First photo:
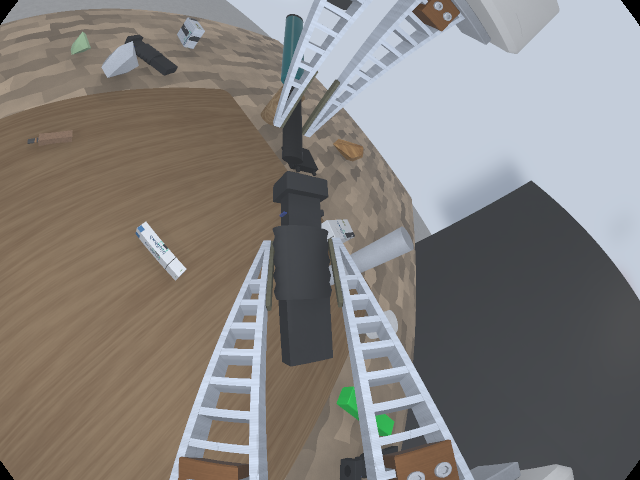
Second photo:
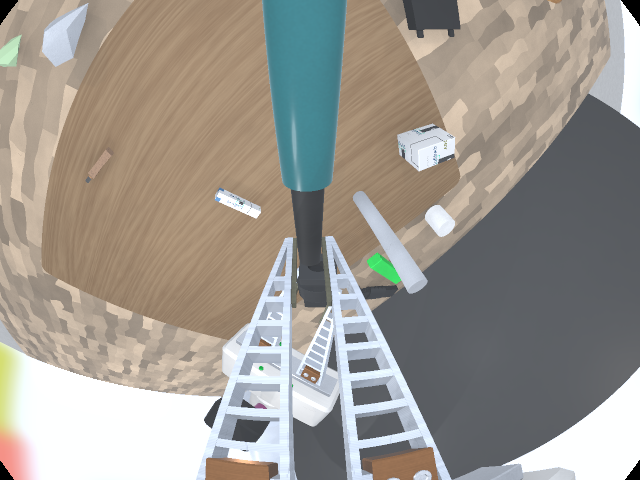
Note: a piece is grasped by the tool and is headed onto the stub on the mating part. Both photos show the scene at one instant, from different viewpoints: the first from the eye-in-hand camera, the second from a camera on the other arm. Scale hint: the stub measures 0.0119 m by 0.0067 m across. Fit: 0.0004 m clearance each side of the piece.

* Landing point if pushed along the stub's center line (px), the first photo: [299, 163]
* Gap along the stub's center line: 11.6 mm
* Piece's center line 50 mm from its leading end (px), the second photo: [317, 290]
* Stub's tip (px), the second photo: [309, 260]
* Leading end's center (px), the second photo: [318, 266]
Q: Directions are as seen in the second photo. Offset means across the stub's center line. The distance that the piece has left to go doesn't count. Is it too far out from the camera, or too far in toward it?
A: Too far out from the camera, 1.5 mm.
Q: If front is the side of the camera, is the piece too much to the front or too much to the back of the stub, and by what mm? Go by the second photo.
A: Too much to the back, 1.5 mm.
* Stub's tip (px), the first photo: [292, 160]
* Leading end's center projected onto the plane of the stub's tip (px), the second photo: [318, 258]
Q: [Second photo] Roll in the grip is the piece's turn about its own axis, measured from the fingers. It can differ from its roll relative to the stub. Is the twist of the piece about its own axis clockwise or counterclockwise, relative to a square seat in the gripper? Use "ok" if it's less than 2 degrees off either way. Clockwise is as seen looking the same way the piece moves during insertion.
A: Clockwise
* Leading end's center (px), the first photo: [299, 182]
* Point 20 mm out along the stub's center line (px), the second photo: [310, 273]
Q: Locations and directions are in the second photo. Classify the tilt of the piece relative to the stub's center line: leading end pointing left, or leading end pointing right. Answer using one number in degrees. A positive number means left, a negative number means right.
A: 0
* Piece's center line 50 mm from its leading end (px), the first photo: [303, 281]
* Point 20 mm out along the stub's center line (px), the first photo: [293, 194]
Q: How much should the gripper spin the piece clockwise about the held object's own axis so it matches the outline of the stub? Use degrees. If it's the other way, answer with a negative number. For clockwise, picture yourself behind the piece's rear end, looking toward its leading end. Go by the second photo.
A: 3
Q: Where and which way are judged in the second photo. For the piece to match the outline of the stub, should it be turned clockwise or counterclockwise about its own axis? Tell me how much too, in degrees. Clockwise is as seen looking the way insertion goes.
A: Clockwise, 3 degrees
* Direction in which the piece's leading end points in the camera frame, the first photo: [-0.05, -0.98, 0.21]
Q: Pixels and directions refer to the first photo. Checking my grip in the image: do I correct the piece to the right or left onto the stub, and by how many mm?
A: Left, 3.5 mm
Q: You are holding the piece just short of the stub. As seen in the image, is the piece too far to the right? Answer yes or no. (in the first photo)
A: Yes
